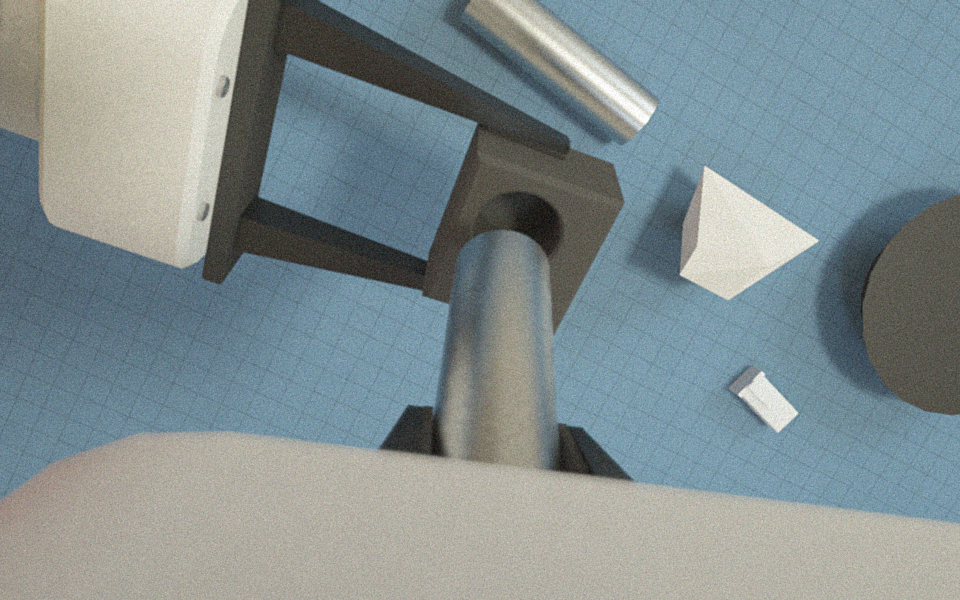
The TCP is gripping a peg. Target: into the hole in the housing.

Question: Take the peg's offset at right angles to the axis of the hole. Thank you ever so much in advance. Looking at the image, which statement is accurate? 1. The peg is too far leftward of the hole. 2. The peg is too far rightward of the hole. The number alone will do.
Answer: 1
